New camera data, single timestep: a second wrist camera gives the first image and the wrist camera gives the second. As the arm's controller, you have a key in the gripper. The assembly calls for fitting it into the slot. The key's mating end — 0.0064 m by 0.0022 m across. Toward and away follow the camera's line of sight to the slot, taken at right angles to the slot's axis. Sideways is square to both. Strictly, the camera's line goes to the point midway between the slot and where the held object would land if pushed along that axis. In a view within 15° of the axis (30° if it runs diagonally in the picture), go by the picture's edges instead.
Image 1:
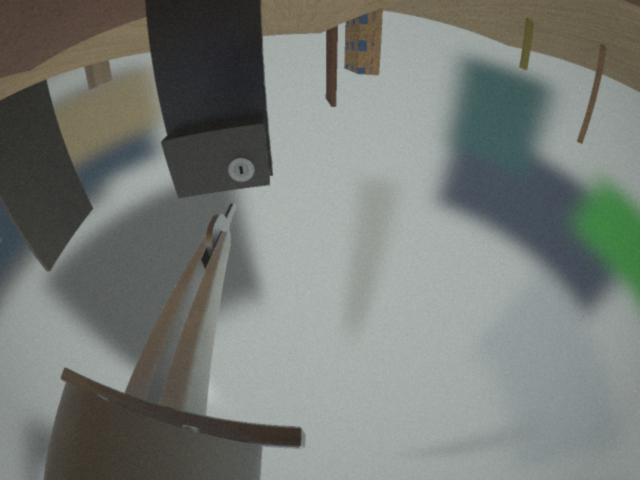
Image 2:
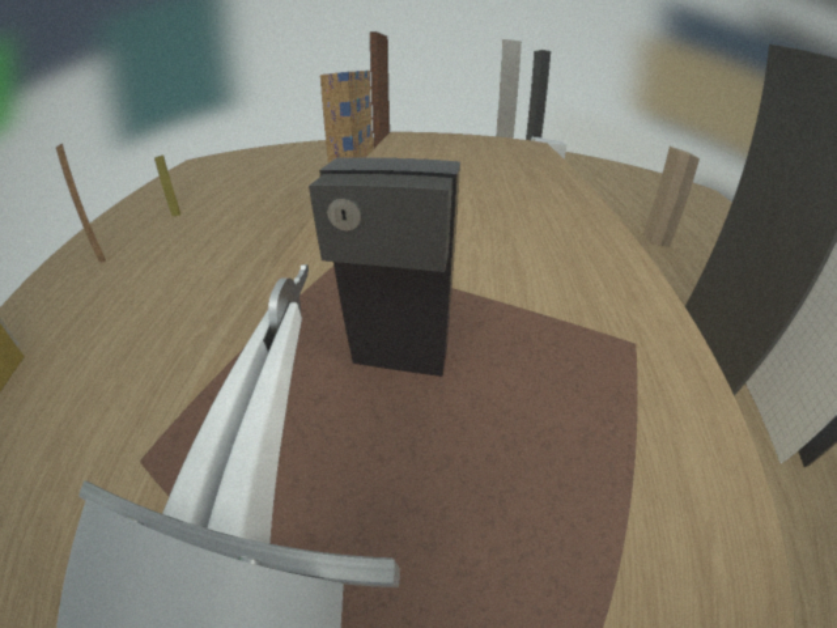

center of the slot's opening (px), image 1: (241, 170)
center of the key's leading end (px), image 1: (234, 204)
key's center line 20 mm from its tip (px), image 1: (225, 225)
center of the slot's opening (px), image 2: (343, 215)
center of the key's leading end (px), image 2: (306, 266)
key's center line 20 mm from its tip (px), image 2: (293, 293)
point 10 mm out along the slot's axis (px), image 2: (337, 222)
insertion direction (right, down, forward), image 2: [0.18, -0.65, 0.74]
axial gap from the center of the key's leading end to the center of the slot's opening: 51 mm
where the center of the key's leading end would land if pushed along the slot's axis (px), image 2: (344, 218)
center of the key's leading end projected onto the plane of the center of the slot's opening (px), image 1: (240, 168)
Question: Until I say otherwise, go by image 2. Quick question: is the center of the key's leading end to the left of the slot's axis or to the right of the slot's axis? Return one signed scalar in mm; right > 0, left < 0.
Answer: +1
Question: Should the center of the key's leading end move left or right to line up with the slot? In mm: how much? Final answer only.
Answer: left, 1 mm
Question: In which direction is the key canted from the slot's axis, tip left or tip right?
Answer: left
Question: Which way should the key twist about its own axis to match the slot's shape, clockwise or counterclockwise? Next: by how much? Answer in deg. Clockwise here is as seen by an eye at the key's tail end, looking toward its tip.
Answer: Unclear from this view: somewhere between 11.0 degrees clockwise and 20.0 degrees counterclockwise. I'd look again from closer, or from another side.
